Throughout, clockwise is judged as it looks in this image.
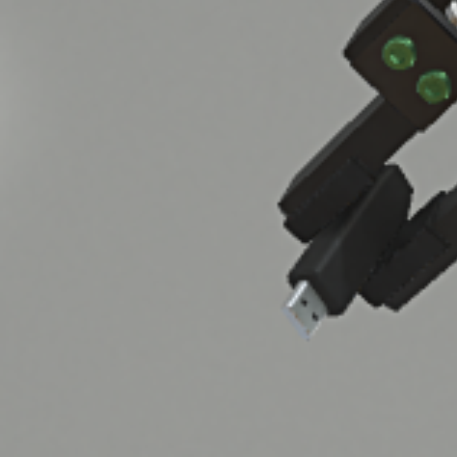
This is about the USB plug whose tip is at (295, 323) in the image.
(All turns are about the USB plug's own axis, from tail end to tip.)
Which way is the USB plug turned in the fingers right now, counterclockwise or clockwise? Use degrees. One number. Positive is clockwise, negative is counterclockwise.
20

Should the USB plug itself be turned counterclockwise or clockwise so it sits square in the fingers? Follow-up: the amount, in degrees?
counterclockwise, 20°
